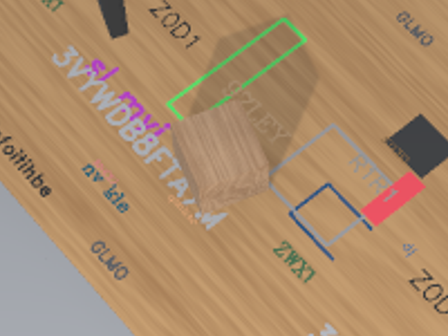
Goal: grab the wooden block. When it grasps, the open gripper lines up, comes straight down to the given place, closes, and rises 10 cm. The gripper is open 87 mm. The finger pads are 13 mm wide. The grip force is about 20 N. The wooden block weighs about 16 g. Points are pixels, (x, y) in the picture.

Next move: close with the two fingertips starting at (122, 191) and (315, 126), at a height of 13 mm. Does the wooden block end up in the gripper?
Yes
